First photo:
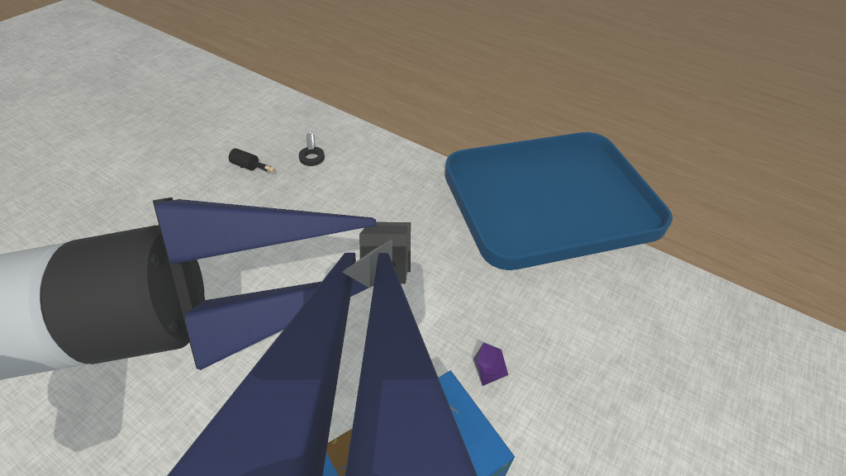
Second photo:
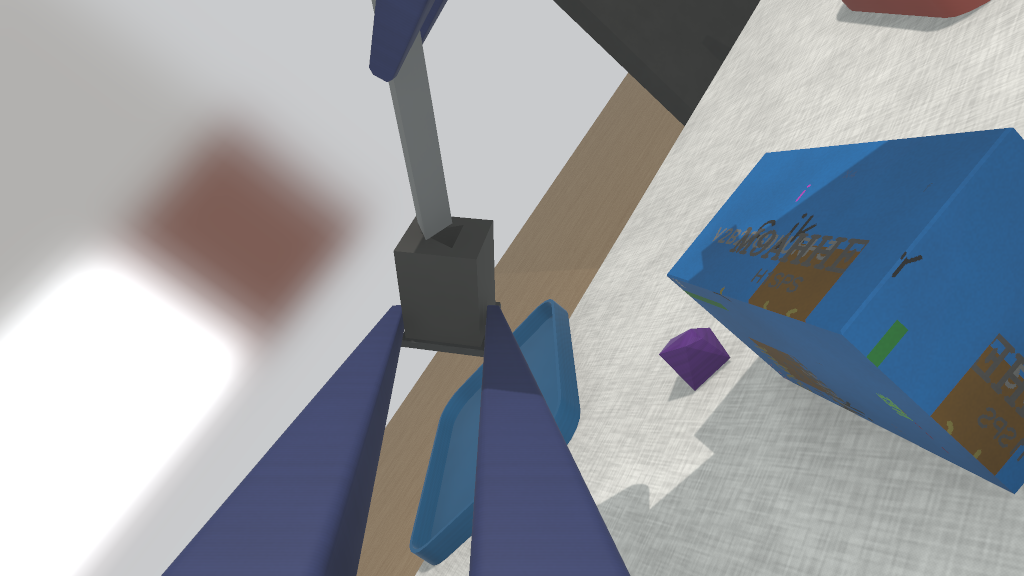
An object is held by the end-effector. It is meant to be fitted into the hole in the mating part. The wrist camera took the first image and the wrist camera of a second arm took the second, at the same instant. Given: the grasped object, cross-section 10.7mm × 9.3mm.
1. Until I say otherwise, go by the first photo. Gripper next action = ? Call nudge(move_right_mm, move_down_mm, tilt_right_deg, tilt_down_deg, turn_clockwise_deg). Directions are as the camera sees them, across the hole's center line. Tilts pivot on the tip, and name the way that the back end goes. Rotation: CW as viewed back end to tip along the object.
nudge(-1.5, 4.3, 3, 4, -29)
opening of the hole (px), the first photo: (382, 259)
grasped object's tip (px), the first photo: (385, 250)
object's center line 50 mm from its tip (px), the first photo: (369, 264)
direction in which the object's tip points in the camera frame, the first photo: [0.05, -0.08, 1.00]
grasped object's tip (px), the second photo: (432, 228)
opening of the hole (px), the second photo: (445, 235)
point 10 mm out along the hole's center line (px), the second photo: (442, 204)
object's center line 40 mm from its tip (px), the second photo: (406, 94)
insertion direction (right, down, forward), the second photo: [0.00, 0.81, 0.59]
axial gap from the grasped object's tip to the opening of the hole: 0.9 mm
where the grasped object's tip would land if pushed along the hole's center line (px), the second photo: (432, 231)
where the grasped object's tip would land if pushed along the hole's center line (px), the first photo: (385, 250)
